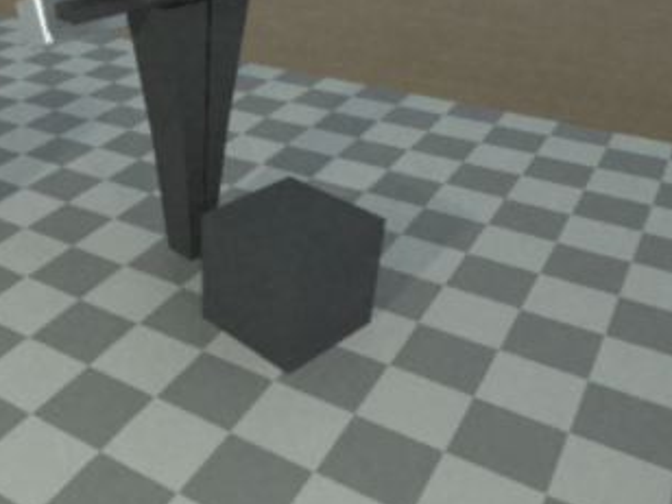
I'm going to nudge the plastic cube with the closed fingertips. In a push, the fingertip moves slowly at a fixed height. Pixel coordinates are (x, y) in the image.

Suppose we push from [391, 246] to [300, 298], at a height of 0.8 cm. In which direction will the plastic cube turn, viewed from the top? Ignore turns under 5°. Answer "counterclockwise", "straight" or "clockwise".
straight
